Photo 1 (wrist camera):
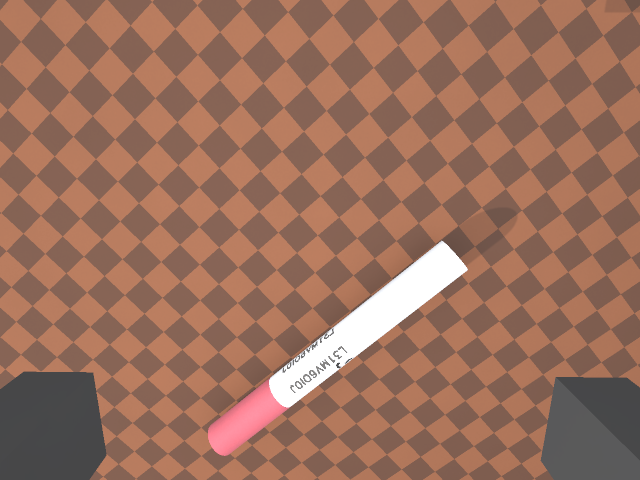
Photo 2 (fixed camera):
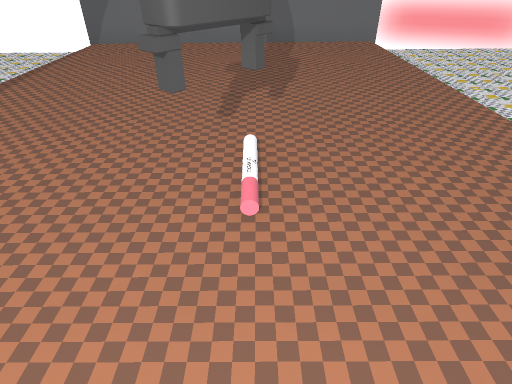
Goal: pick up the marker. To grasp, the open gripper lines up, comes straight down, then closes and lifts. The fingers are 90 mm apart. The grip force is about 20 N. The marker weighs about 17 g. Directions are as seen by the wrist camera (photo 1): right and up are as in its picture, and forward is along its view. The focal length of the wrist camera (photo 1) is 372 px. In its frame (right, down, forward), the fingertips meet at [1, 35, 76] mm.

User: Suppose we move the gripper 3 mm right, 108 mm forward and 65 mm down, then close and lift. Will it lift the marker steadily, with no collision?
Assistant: No.

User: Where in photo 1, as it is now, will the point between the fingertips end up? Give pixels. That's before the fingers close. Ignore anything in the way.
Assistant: [327, 444]
